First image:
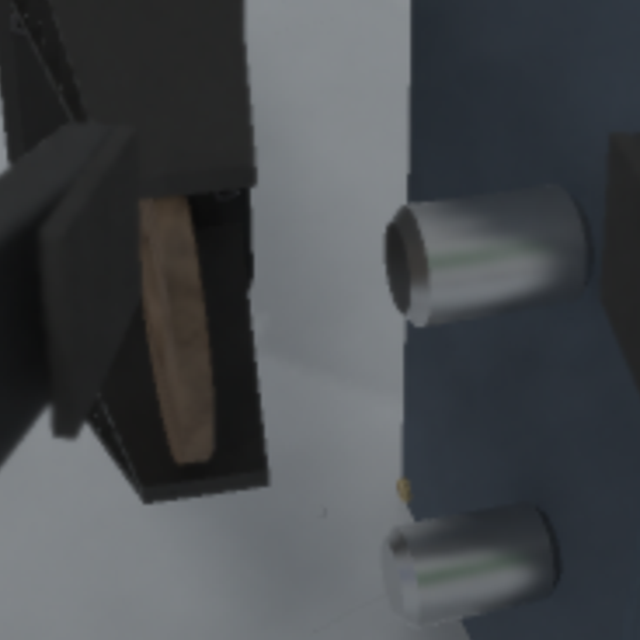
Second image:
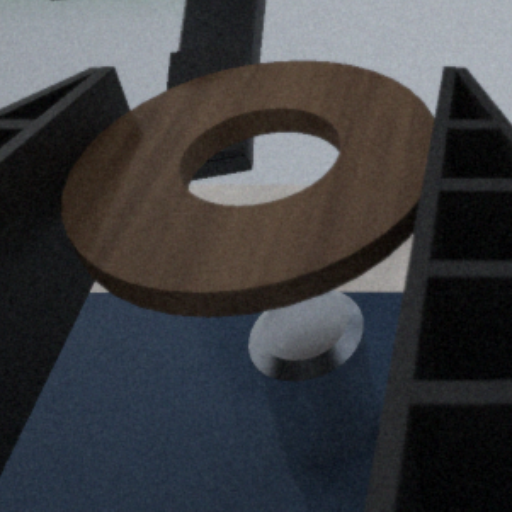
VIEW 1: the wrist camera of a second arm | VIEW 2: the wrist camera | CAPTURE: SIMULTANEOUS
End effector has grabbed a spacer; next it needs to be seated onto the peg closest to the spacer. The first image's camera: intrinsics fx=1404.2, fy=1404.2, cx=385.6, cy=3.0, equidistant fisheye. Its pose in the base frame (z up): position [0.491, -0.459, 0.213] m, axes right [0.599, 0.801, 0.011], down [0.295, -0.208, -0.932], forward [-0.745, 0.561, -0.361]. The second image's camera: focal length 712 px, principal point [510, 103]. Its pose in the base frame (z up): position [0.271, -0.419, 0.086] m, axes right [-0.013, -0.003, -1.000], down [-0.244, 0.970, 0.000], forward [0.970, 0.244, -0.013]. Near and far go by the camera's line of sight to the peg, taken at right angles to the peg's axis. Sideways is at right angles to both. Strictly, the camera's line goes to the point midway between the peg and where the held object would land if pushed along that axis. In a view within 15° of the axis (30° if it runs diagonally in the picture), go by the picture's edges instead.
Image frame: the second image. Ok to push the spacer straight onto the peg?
Yes. It's lined up and straight, so slide it straight on.
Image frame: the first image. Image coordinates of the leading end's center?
[184, 295]
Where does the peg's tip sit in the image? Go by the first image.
[397, 268]
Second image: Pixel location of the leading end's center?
[268, 177]
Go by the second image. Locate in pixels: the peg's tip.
[304, 323]
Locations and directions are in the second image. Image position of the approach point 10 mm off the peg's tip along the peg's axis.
[293, 276]
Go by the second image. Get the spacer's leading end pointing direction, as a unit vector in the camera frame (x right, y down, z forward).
[-0.01, 0.82, 0.57]
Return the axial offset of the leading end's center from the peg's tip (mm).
28.4 mm
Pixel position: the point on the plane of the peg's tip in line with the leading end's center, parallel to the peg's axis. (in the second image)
[304, 325]
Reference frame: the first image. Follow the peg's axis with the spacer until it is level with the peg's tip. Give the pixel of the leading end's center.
[396, 267]
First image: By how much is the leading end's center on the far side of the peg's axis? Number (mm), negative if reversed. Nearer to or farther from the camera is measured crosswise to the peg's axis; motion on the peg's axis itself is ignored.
0.4
